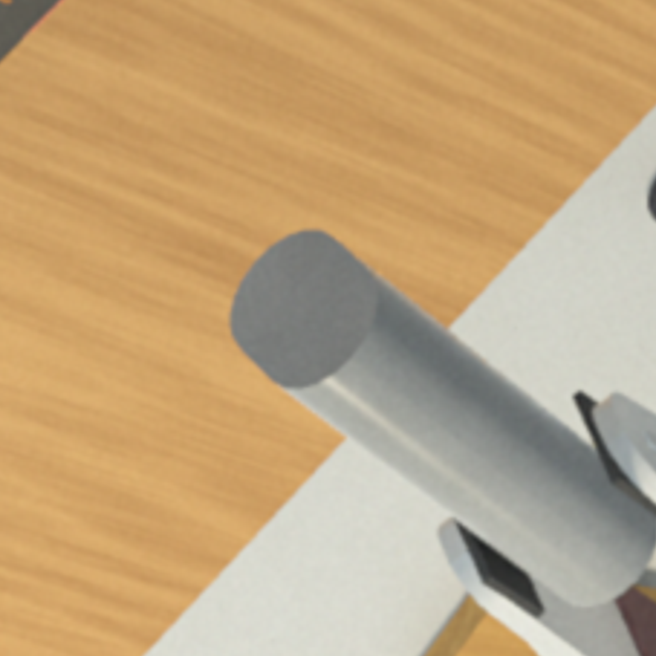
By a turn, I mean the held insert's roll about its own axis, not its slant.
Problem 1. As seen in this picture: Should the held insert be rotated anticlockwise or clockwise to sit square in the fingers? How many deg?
clockwise, 18 degrees
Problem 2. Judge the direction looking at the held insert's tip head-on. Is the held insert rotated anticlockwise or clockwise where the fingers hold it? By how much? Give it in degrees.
anticlockwise, 18 degrees
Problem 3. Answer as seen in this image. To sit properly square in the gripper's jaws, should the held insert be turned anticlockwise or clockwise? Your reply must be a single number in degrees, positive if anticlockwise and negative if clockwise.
-18
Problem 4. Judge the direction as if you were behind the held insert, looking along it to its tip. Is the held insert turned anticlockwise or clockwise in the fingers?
clockwise
